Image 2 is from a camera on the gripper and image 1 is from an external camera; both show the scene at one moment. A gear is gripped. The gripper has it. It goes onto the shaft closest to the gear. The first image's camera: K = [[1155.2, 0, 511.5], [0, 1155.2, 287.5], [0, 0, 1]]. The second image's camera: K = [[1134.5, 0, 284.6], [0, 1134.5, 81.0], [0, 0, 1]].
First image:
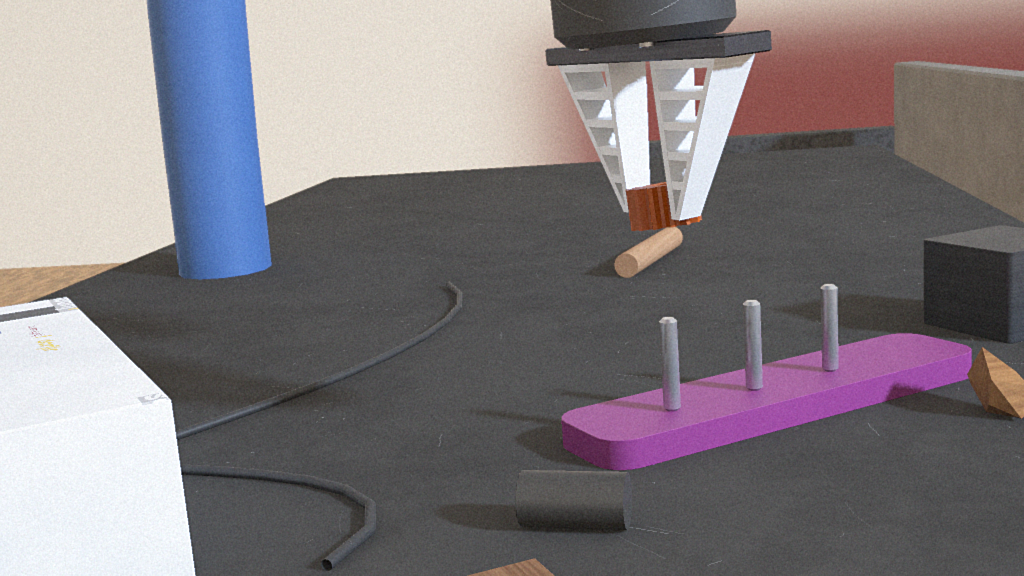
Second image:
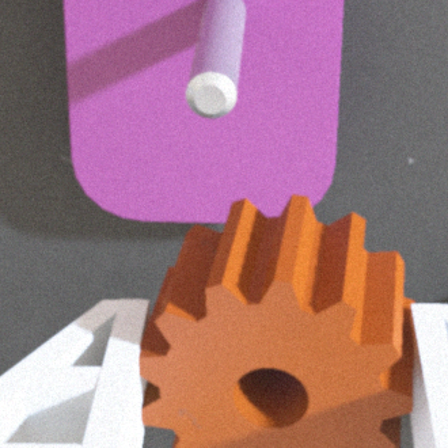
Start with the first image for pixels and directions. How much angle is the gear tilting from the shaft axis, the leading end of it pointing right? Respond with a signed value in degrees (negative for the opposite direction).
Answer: 5

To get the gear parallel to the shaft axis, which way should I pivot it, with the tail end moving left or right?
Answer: right

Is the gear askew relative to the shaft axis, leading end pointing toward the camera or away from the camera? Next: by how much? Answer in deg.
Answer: toward, 4 deg

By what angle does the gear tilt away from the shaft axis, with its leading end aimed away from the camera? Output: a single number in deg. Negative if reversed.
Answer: -4

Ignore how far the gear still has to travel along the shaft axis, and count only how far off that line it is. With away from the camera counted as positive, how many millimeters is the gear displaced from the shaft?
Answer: -11 mm

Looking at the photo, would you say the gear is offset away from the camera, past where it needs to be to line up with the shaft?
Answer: No
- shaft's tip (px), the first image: (667, 318)
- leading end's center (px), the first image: (666, 225)
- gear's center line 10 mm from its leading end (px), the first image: (661, 194)
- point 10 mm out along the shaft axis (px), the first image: (666, 289)
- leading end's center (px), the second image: (288, 302)
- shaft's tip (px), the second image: (210, 99)
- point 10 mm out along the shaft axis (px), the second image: (204, 135)
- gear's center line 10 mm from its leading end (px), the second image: (275, 372)
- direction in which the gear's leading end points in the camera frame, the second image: [0.11, -0.41, 0.90]
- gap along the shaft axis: 34 mm
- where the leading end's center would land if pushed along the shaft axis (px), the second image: (289, 143)
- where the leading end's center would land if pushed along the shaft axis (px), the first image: (670, 325)

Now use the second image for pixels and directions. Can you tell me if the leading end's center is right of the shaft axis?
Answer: yes

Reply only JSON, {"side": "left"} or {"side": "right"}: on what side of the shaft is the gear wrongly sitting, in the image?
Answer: {"side": "right"}

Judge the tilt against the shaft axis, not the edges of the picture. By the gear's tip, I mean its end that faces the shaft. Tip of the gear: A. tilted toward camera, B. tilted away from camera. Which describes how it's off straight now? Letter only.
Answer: A

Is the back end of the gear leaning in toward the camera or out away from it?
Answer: away
